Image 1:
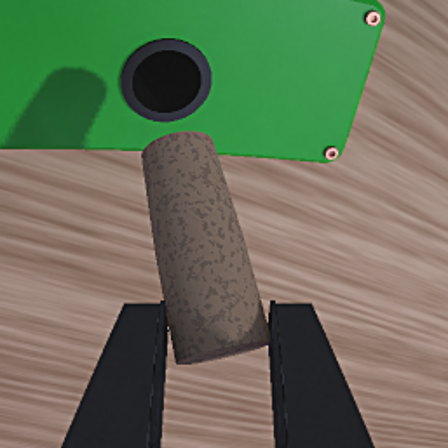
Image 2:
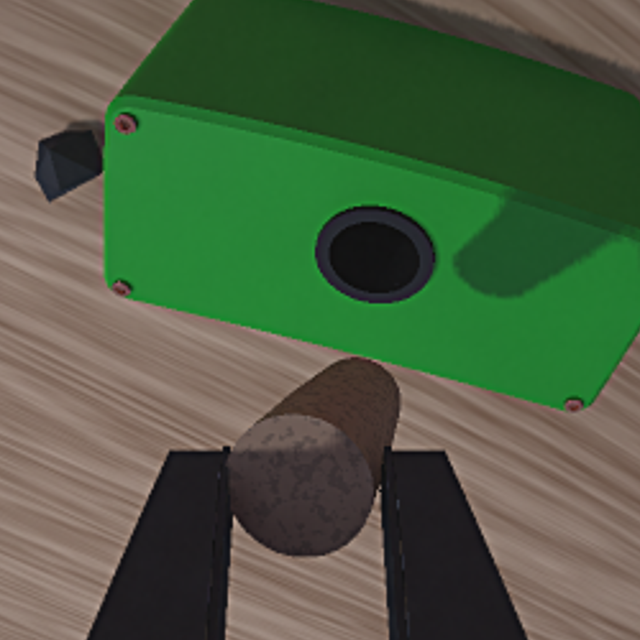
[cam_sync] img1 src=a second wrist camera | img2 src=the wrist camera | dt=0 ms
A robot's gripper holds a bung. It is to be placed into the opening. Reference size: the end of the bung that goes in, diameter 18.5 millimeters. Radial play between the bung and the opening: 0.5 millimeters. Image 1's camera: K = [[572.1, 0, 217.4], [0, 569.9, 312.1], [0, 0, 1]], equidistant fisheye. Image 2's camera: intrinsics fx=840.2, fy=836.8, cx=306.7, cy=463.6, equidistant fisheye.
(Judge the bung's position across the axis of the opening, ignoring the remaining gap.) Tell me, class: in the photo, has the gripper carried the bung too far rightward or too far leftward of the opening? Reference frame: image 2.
It has carried it too far rightward.
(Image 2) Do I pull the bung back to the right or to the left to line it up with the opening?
left
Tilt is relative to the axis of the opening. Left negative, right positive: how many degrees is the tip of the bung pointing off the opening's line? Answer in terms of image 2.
7°
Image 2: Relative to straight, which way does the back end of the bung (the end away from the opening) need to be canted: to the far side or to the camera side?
Far side
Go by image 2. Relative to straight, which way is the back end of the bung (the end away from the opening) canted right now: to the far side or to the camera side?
Camera side
